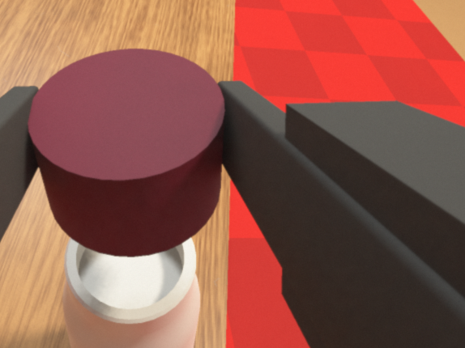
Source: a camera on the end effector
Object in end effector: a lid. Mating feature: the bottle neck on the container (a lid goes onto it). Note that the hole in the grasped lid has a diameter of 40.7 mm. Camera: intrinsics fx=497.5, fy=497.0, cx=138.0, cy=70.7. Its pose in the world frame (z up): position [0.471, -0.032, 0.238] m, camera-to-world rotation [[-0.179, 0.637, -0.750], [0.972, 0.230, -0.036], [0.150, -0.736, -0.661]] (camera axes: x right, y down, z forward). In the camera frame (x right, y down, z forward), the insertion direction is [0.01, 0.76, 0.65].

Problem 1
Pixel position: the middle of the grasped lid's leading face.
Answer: [134, 180]
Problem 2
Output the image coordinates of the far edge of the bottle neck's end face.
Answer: [129, 201]
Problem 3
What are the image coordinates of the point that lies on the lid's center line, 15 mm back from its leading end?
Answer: [129, 139]
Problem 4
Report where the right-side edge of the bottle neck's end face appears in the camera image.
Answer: [193, 252]
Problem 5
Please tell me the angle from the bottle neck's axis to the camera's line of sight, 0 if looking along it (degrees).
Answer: 30
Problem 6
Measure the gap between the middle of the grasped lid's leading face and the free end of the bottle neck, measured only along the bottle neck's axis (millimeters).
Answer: 33.6
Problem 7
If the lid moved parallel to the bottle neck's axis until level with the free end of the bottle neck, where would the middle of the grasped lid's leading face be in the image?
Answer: [135, 249]
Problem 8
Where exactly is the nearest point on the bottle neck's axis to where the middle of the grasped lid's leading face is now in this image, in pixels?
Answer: [128, 186]
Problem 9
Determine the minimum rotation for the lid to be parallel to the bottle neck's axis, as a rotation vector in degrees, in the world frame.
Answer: [-4, 2, 0]
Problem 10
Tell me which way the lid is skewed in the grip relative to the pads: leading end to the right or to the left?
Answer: right
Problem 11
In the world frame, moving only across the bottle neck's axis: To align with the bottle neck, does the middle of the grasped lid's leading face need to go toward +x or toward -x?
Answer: +x
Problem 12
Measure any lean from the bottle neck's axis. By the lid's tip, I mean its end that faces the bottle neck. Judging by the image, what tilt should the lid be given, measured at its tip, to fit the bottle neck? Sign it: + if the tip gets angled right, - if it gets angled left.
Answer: -4°
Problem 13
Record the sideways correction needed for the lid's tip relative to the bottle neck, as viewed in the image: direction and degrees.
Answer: Left, 4°
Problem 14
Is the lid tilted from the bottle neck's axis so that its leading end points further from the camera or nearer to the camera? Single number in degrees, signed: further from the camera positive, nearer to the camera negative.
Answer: -3
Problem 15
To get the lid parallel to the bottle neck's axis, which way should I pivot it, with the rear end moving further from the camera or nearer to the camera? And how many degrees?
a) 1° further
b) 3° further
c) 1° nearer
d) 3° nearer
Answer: d
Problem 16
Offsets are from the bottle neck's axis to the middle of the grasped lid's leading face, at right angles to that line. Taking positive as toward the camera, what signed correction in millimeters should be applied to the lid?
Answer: +1.7 mm
